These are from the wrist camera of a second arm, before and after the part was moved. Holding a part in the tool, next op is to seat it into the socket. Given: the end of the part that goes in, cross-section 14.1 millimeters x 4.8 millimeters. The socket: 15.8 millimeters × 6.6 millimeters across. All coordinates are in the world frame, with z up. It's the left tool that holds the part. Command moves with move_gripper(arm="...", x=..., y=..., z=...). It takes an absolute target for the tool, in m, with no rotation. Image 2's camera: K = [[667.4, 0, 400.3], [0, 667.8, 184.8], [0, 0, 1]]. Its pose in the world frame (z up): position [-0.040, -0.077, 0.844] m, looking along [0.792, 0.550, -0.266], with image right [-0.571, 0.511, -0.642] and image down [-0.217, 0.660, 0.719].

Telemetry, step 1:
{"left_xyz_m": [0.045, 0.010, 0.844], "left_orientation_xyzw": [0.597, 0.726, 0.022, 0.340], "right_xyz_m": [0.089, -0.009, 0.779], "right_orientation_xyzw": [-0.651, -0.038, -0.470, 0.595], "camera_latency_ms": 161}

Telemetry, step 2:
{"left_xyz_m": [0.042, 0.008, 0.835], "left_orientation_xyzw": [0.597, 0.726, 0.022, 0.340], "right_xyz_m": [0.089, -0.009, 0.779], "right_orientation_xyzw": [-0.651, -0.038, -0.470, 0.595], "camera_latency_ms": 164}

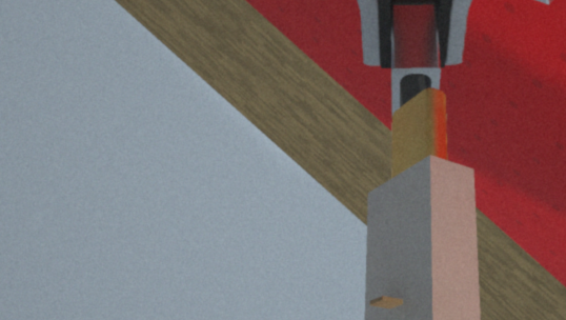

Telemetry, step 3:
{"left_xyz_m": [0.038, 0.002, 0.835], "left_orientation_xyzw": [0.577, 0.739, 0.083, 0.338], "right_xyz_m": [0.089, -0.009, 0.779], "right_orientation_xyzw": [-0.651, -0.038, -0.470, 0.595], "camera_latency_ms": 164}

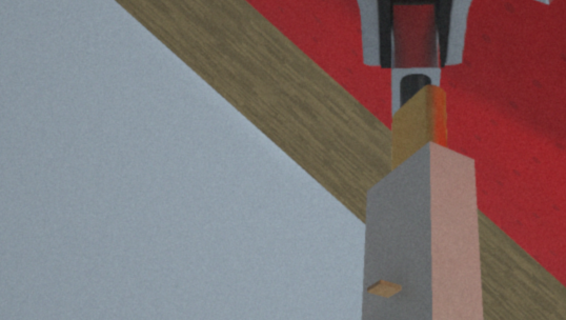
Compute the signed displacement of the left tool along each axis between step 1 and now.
[-0.007, -0.008, -0.009]
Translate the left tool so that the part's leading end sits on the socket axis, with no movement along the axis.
move_gripper(arm="left", x=0.042, y=0.008, z=0.836)
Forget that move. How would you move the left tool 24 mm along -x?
move_gripper(arm="left", x=0.014, y=0.002, z=0.835)
